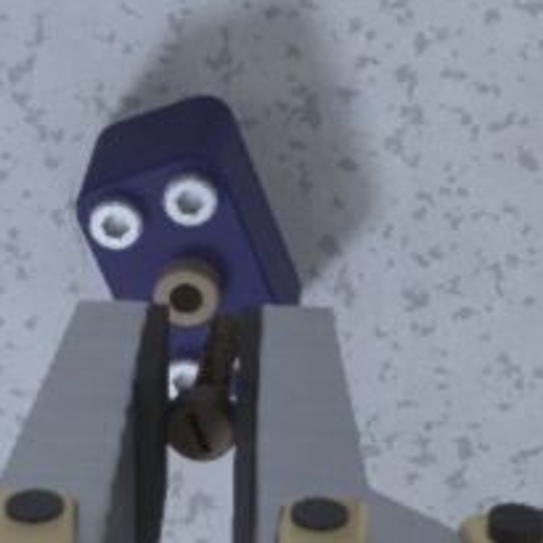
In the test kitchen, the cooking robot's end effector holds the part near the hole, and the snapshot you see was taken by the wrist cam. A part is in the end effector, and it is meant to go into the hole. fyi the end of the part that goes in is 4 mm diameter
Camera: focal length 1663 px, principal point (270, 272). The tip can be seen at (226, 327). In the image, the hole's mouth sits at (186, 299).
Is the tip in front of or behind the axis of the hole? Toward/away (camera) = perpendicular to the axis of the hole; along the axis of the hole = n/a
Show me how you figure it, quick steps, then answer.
Tip at (226, 327), hole at (186, 299)
Gap along the axis ≈ 22.7 mm
Pushed straight in, it lands at (236, 239)
Its miss has a component of 66.2 px toward the viewer
Scale that way ≈ 6.9 px/mm
Offset = 66.2 / 6.9 = 9.6 mm
Answer: in front

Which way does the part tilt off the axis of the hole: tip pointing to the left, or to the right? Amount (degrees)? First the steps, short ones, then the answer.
Tip at (226, 327)
20 mm back along its center line: (202, 419)
If it were straight, that would be at (215, 421)
The difference has a component of 13.0 px to the left
At about 9.59 px/mm, that's 13.0 / 9.59 = 1.4 mm
Its tail end leans asin(1.4 / 20) = 4° that way, so its tip points to the right
Answer: right, 4°
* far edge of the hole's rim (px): (184, 314)
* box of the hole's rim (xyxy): [168, 283, 203, 314]
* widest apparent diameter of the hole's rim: 35 px
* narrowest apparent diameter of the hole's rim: 30 px
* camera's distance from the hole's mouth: 21.6 cm
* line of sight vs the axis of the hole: 29°
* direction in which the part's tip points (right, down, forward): [0.10, -0.45, 0.89]
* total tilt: 4°
